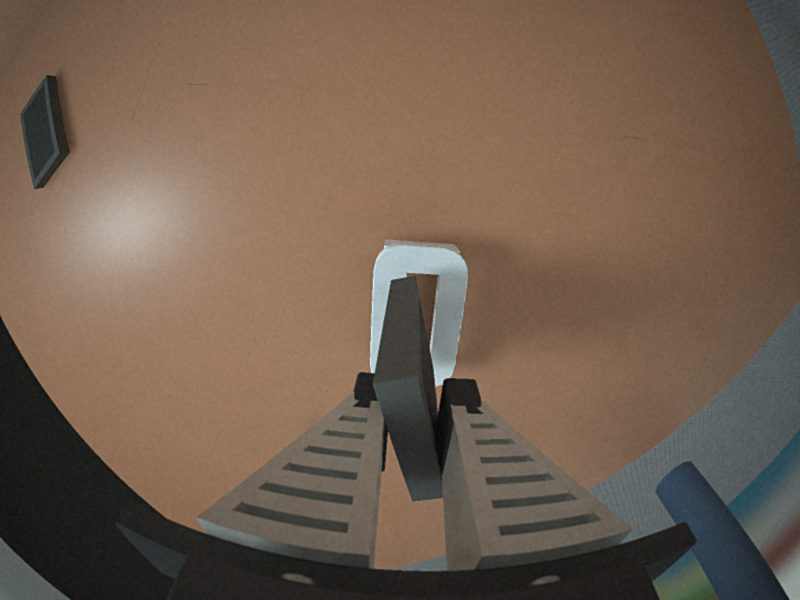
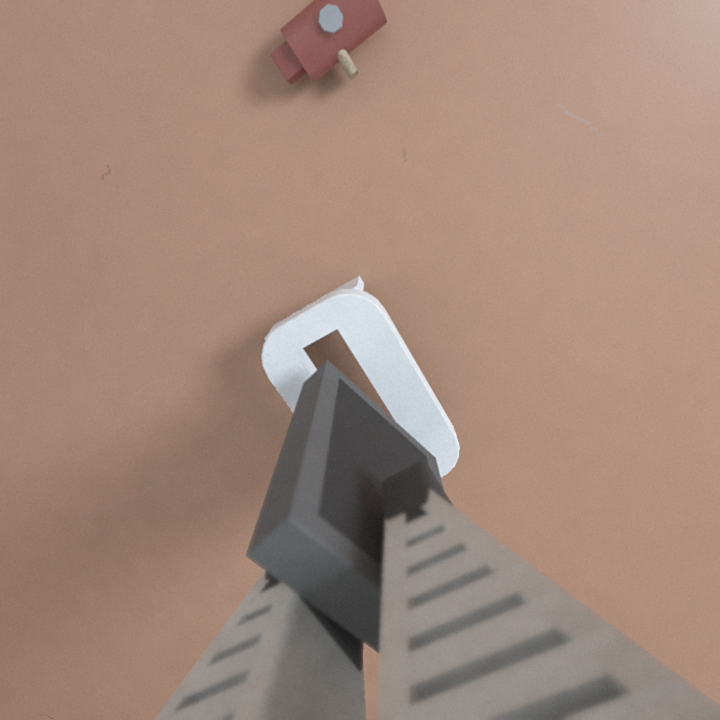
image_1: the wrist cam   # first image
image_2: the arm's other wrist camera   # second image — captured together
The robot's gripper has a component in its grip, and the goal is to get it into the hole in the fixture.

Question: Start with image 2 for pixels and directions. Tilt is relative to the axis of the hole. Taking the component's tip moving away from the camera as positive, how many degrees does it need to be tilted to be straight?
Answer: -2°
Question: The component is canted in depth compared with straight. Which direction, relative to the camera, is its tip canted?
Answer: Away from the camera
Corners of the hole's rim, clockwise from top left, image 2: [296, 351], [337, 328], [417, 455], [378, 474]
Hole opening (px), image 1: [418, 326]
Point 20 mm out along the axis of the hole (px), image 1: [421, 349]
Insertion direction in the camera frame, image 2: [0.03, -0.38, 0.93]
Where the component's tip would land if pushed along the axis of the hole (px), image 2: [371, 409]
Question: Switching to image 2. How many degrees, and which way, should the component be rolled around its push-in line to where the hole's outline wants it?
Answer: 15° clockwise.
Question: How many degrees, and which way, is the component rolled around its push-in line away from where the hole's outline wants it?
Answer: 15° counterclockwise.
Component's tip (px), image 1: [413, 327]
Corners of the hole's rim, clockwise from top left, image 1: [406, 272], [440, 274], [428, 373], [399, 372]
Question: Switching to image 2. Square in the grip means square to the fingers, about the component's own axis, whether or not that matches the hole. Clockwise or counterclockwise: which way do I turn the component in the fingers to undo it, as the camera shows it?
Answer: clockwise
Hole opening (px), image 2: [359, 405]
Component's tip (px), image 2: [371, 420]
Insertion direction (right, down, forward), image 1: [-0.04, -0.32, 0.94]
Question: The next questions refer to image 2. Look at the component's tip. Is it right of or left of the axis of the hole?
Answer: Right
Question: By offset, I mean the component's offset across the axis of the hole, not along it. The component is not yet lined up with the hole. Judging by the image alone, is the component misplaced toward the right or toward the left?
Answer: Toward the right
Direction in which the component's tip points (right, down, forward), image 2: [0.00, -0.34, 0.94]
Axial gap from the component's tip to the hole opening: 0.0069 m
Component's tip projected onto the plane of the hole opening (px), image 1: [412, 320]
